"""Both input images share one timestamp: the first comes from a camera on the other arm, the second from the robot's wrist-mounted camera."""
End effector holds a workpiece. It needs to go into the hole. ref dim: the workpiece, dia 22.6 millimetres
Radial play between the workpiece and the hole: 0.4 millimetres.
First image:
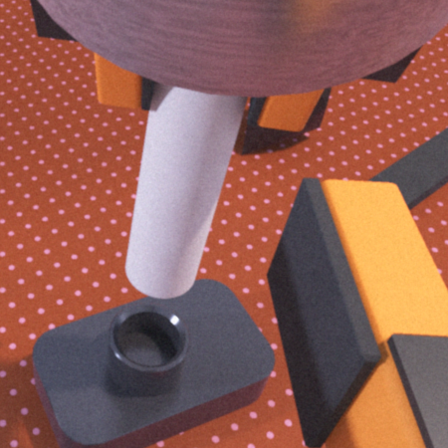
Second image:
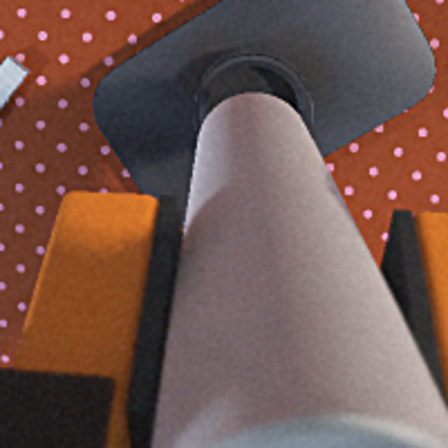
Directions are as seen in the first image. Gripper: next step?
It's lined up and straight, so slide it straight in.
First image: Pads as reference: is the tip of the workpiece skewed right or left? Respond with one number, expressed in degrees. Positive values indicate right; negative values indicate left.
-2
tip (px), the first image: (160, 269)
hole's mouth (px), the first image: (149, 335)
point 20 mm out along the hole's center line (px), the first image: (154, 303)
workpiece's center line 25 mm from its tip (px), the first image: (172, 217)
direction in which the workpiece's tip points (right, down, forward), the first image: [-0.04, 0.67, 0.75]
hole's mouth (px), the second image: (252, 113)
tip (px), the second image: (253, 147)
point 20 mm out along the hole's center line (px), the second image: (253, 128)
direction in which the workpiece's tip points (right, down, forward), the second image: [-0.01, -0.37, 0.93]
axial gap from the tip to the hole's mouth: 0.0393 m
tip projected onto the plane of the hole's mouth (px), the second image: (252, 114)
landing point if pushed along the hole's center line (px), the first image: (149, 335)
